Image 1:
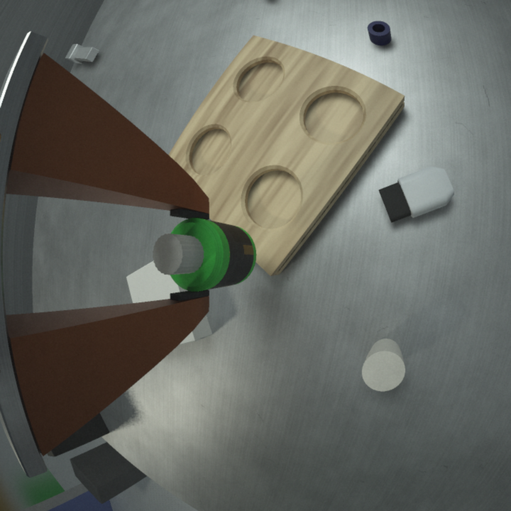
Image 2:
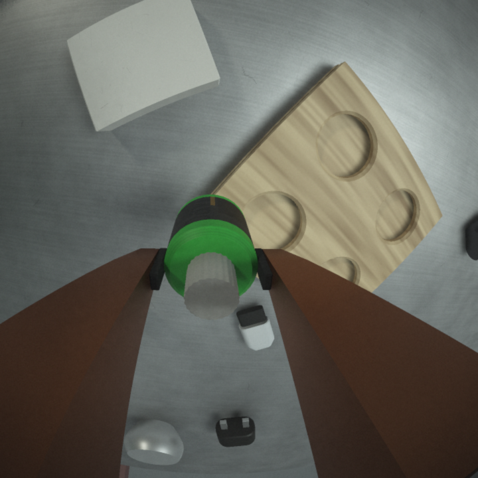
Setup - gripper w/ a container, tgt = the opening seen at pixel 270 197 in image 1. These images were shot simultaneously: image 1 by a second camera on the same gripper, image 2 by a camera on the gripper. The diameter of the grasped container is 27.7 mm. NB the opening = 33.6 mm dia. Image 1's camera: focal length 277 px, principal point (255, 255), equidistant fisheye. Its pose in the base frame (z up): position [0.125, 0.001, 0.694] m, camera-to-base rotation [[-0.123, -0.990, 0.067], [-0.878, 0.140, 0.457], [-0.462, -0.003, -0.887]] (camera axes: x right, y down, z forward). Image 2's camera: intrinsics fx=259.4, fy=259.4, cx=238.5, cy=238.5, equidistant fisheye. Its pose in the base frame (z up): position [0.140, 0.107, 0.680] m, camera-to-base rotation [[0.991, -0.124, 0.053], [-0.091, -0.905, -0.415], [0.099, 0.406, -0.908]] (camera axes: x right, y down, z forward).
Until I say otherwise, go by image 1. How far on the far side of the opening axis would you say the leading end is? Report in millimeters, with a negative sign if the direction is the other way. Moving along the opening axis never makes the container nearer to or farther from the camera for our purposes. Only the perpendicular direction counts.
1.4
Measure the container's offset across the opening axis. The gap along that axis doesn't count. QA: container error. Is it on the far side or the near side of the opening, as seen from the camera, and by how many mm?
Far side, 1.4 mm
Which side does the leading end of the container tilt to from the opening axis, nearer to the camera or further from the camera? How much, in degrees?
3.0° further
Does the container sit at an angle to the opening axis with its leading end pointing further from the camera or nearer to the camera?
Further
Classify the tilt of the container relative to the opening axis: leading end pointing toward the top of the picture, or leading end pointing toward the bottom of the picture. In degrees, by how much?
1.0° down
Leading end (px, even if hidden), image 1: (231, 255)
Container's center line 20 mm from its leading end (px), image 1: (207, 254)
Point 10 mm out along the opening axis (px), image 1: (262, 193)
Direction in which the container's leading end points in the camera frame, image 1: [0.41, 0.01, 0.91]
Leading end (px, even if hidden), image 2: (210, 226)
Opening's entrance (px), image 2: (272, 226)
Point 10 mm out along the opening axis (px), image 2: (276, 233)
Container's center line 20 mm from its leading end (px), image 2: (210, 252)
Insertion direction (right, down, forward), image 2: [-0.10, -0.41, 0.91]
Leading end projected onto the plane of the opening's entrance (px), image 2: (210, 208)
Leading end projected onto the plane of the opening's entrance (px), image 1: (255, 255)
